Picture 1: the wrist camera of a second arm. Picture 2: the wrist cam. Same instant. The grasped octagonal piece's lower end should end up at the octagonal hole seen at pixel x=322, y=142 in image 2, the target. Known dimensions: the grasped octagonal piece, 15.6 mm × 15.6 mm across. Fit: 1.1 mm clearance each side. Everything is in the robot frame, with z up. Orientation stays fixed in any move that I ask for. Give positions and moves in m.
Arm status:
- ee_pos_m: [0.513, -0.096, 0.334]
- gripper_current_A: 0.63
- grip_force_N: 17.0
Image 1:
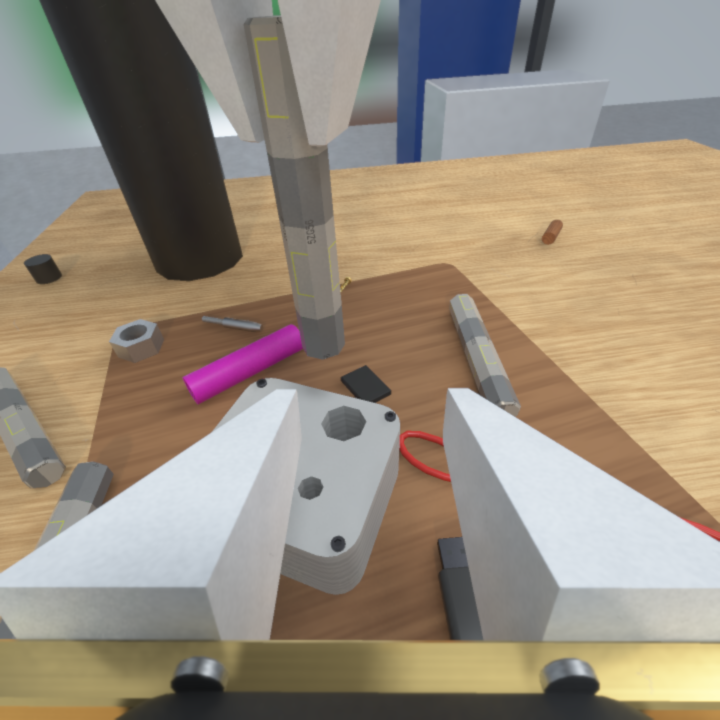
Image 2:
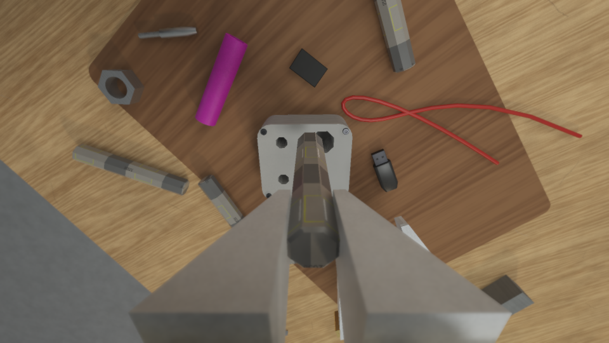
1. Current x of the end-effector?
0.513 m
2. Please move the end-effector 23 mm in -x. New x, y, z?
[0.490, -0.096, 0.334]
